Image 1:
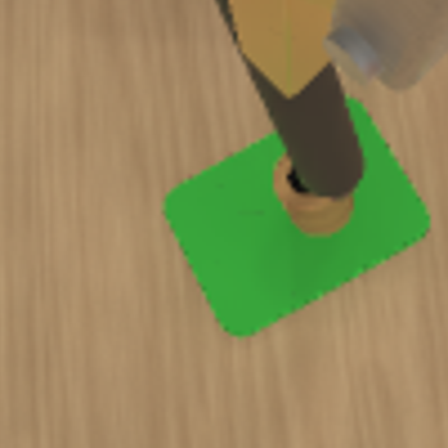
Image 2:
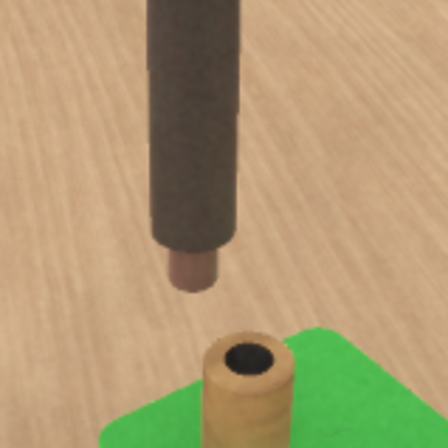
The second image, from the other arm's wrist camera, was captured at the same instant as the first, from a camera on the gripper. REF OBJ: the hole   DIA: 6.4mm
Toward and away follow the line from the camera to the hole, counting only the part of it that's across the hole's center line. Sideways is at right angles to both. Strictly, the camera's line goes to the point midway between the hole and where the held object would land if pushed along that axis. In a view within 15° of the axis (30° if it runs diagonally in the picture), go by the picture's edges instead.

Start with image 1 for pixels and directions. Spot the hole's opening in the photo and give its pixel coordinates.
(306, 176)
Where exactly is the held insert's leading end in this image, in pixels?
(337, 183)
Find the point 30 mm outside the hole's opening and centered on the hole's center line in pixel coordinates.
(269, 104)
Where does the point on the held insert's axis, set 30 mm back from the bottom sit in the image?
(306, 104)
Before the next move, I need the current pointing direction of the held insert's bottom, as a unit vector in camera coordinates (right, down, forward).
[0.12, 0.49, 0.86]
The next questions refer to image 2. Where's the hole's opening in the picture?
(249, 359)
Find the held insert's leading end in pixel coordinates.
(193, 278)
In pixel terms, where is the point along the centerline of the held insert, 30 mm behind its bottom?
(193, 63)
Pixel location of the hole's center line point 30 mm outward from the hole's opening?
(259, 153)
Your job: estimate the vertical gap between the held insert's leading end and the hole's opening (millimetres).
9.5 mm
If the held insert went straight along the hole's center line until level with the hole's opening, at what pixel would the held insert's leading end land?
(192, 338)
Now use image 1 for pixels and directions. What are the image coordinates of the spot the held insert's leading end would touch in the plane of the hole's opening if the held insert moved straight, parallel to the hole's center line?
(346, 202)
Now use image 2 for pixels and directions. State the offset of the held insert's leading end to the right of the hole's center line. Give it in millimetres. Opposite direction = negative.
-7.4
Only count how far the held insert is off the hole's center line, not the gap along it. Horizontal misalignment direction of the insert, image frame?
left
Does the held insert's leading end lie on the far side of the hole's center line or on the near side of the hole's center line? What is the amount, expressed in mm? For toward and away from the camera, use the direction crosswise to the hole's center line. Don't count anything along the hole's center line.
Far side, 3.9 mm
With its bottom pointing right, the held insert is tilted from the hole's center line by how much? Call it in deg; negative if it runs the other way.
1
